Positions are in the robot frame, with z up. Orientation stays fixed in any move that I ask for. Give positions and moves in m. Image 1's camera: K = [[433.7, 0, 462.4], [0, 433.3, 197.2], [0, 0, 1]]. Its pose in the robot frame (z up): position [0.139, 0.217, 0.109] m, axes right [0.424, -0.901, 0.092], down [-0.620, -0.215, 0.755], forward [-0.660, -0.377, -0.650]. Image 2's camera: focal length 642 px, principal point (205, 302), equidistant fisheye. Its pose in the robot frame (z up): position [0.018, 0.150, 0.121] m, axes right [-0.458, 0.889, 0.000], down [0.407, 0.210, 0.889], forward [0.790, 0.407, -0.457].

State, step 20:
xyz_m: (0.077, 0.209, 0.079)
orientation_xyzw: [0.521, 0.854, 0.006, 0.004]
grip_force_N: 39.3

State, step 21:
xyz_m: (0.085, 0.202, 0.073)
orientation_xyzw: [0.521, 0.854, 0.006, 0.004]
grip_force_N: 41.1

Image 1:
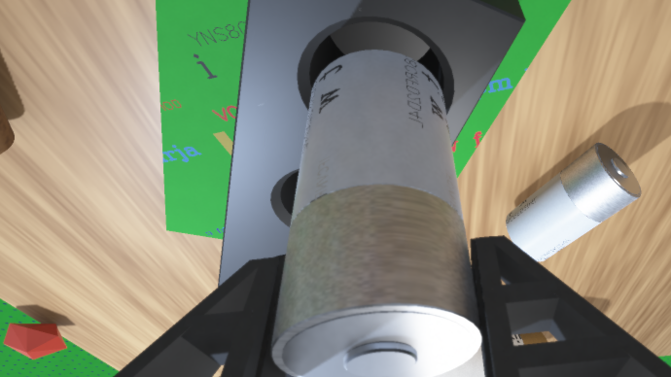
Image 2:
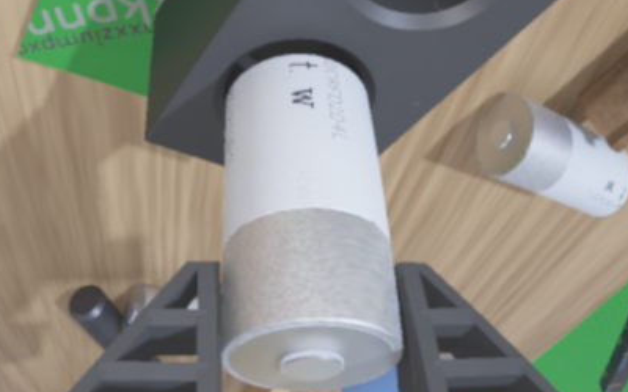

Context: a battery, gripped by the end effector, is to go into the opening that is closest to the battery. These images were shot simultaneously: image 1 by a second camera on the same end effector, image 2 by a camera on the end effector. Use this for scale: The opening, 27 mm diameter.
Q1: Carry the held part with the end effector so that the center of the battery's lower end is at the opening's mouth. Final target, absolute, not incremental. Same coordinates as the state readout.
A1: (0.087, 0.203, 0.070)
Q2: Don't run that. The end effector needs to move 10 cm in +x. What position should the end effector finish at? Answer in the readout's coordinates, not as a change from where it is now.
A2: (0.185, 0.202, 0.073)
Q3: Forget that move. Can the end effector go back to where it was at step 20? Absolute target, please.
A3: (0.077, 0.209, 0.079)
